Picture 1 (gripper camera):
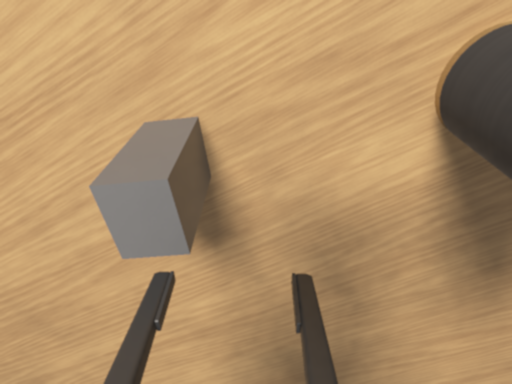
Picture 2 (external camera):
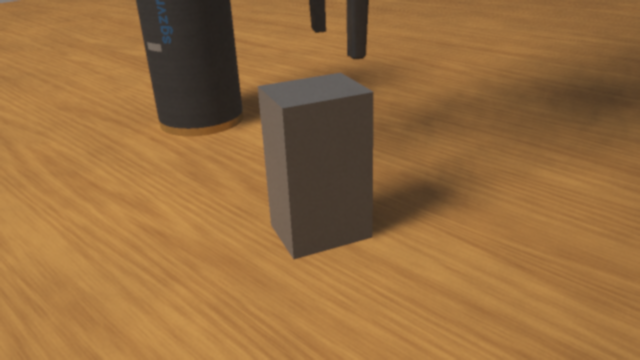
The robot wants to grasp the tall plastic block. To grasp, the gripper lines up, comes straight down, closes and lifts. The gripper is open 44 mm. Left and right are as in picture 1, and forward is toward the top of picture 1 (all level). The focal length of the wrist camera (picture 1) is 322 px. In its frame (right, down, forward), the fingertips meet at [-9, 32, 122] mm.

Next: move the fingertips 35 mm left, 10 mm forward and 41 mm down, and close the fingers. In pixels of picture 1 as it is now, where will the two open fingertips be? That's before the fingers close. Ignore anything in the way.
[118, 193] and [211, 194]

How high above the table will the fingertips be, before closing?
28 mm

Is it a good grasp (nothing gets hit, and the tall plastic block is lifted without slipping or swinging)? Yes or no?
Yes

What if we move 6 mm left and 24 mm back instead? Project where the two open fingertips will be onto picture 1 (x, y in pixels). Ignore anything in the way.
[167, 315] and [272, 316]

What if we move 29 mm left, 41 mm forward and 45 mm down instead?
[118, 129] and [220, 129]

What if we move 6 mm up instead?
[171, 289] and [292, 290]

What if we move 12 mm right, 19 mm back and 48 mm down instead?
[222, 233] and [304, 234]

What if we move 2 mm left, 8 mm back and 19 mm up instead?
[158, 331] and [286, 334]

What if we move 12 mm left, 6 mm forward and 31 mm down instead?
[163, 213] and [260, 214]
